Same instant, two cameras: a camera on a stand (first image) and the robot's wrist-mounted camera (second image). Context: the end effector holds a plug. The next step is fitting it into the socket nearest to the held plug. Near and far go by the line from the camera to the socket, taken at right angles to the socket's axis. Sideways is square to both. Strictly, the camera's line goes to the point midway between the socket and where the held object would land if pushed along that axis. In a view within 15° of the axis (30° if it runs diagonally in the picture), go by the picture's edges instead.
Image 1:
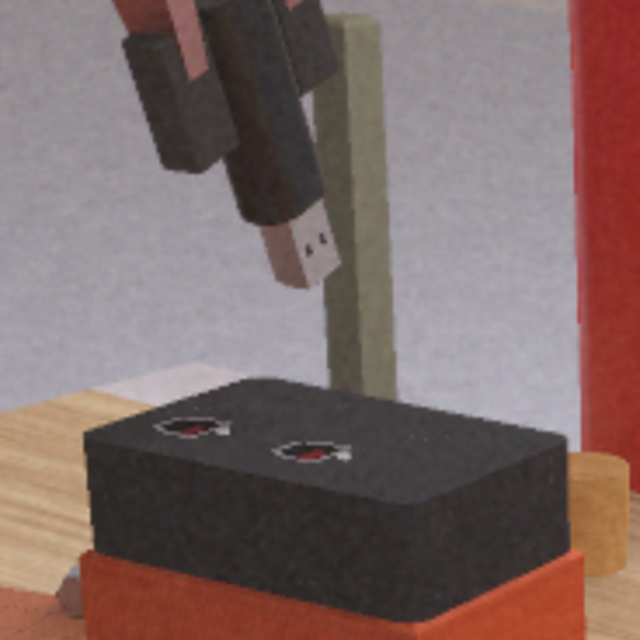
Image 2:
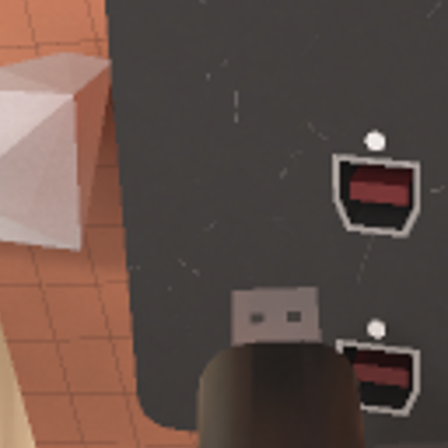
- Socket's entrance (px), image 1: (309, 451)
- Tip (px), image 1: (306, 275)
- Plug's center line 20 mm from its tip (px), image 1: (269, 154)
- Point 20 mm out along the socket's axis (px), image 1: (301, 323)
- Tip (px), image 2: (275, 320)
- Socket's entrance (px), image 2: (376, 196)
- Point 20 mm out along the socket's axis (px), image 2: (325, 282)
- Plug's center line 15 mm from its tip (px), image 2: (279, 404)
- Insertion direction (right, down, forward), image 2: [0.33, -0.48, 0.81]
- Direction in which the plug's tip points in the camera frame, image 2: [0.01, -0.50, 0.86]
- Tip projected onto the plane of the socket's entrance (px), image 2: (348, 202)
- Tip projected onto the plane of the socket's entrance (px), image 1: (316, 445)
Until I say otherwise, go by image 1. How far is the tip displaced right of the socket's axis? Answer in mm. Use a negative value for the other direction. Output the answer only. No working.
1.1
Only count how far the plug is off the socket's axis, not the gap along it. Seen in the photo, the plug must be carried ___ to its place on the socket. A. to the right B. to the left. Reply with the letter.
B
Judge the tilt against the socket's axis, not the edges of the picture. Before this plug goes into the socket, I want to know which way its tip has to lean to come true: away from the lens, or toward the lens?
Toward the lens
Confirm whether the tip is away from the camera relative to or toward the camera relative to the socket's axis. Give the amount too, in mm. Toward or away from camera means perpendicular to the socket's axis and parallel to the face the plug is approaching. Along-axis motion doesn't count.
Away, 3.2 mm
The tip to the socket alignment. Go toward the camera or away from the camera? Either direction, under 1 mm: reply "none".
Toward
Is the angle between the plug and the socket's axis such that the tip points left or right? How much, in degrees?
Right, 12°
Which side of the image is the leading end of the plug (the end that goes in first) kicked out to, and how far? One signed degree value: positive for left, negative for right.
-12°
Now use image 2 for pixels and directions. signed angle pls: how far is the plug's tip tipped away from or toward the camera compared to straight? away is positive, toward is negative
+8°
